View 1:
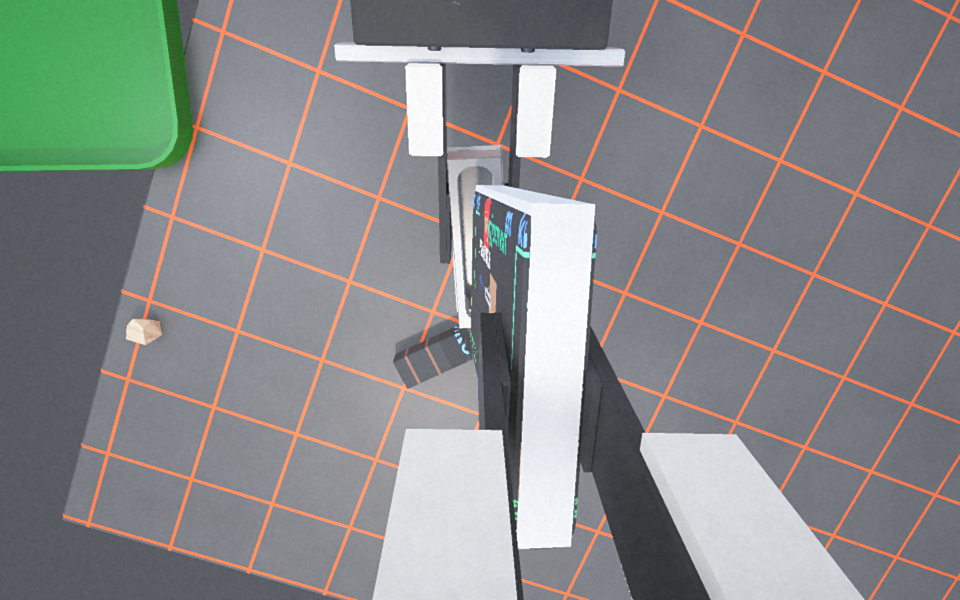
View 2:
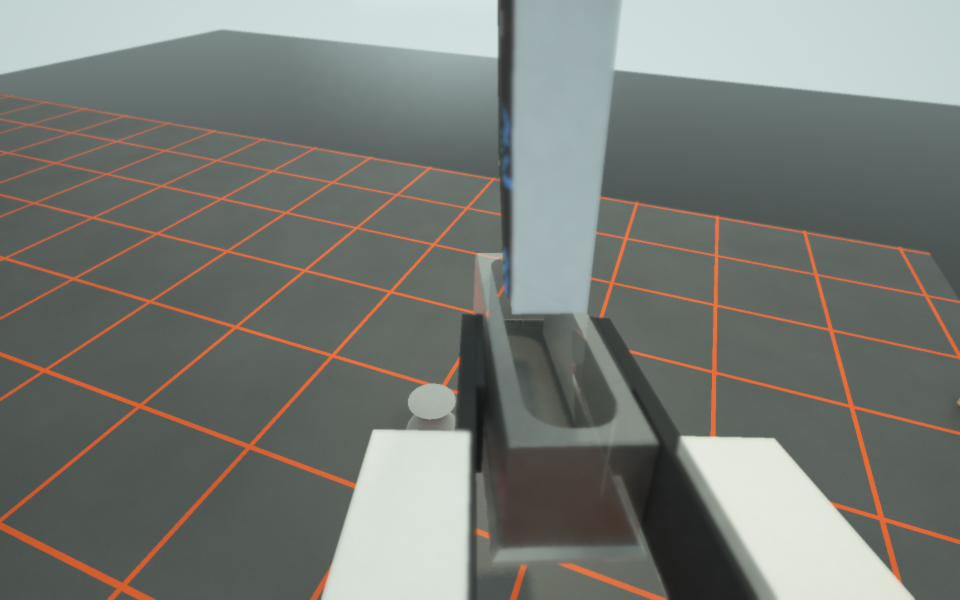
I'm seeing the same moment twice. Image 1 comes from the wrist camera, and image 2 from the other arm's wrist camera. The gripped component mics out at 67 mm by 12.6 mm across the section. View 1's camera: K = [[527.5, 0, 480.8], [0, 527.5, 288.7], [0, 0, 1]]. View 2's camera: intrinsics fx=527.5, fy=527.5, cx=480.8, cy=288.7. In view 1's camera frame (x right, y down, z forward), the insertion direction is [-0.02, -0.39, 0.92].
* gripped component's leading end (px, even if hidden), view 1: [487, 272]
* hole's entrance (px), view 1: [478, 248]
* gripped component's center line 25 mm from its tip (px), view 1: [494, 286]
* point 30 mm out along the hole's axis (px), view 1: [480, 273]
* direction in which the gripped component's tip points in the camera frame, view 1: [-0.09, -0.22, 0.97]
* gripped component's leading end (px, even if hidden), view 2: [533, 208]
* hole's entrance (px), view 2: [539, 318]
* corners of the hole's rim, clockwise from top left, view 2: [488, 257], [545, 257], [629, 427], [529, 428]
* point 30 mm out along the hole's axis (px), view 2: [553, 174]
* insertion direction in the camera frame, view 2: [-0.04, 0.91, 0.42]
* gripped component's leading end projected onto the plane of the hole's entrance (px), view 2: [524, 312]
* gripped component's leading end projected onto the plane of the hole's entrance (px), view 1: [485, 253]
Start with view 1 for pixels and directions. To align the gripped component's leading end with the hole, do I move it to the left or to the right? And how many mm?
3 mm left
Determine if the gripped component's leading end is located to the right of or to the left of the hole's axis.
right
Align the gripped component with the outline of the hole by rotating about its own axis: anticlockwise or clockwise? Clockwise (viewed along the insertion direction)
anticlockwise
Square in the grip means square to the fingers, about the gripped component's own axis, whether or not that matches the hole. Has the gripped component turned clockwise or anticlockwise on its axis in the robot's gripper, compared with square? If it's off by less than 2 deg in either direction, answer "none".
none
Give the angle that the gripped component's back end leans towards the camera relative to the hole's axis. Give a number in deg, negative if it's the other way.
10
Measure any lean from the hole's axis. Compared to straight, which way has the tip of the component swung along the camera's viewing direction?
Away from the camera
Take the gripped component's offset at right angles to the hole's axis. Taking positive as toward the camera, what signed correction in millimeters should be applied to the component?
+3 mm
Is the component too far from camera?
Yes
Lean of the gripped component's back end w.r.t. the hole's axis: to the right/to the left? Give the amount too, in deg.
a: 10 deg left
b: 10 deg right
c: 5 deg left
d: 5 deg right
d
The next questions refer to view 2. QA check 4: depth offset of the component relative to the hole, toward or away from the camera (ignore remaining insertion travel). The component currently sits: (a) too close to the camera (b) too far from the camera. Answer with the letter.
b
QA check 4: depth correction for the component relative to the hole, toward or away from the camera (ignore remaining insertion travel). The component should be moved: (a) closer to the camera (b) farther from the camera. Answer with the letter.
a
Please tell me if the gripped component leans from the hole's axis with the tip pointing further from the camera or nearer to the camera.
further
